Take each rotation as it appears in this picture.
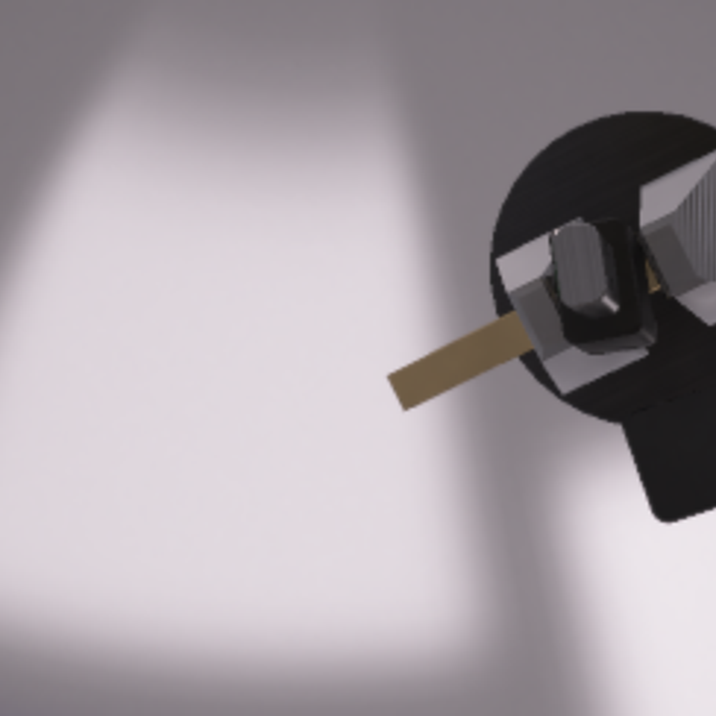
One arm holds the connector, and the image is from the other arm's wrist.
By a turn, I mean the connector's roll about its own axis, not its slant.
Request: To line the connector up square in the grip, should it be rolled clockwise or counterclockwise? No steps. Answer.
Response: counterclockwise

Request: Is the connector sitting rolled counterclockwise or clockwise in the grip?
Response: clockwise
